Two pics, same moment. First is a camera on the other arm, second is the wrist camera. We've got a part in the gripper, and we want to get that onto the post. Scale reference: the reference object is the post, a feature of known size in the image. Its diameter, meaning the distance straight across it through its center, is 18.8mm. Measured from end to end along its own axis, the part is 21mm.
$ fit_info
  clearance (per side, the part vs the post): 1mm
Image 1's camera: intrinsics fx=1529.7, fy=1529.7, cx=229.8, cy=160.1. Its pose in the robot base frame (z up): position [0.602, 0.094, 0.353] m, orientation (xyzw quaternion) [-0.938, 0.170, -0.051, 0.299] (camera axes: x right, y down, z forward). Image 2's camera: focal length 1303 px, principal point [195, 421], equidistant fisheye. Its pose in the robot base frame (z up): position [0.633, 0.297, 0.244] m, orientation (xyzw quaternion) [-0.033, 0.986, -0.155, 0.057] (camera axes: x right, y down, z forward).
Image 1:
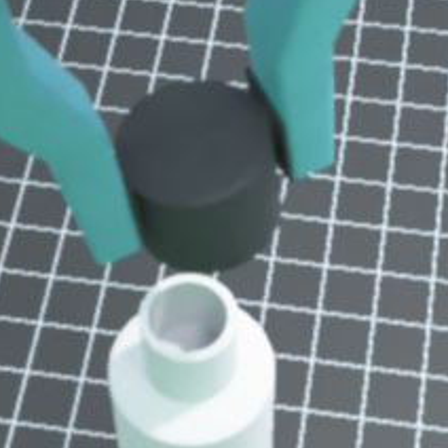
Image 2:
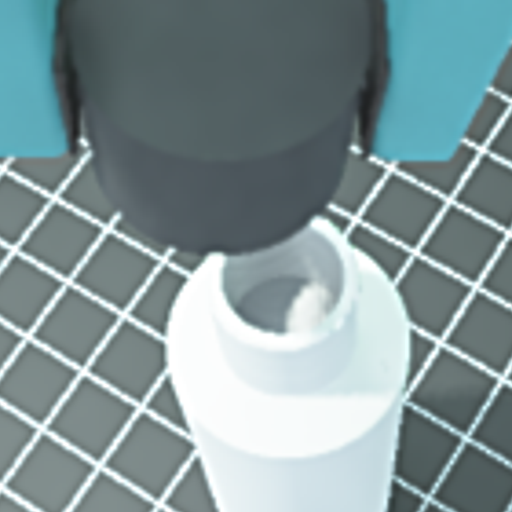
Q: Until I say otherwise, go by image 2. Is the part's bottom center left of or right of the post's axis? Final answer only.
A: Left

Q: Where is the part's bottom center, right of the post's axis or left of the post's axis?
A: Left

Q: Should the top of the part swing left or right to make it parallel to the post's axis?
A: Left

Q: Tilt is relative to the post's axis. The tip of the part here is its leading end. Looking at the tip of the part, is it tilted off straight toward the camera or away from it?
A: Away
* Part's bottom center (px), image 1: [208, 211]
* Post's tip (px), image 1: [188, 316]
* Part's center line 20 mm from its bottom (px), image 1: [192, 143]
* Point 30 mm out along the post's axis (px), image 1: [183, 230]
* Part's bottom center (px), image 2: [219, 138]
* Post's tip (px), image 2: [282, 276]
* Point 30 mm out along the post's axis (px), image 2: [269, 154]
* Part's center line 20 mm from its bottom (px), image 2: [221, 31]
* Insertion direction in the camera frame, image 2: [0.10, 0.31, 0.95]
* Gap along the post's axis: 33.2 mm
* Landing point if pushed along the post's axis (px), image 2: [242, 276]
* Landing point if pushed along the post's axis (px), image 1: [211, 307]

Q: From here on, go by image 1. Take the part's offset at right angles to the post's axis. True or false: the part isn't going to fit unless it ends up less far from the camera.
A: True

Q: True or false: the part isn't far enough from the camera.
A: False
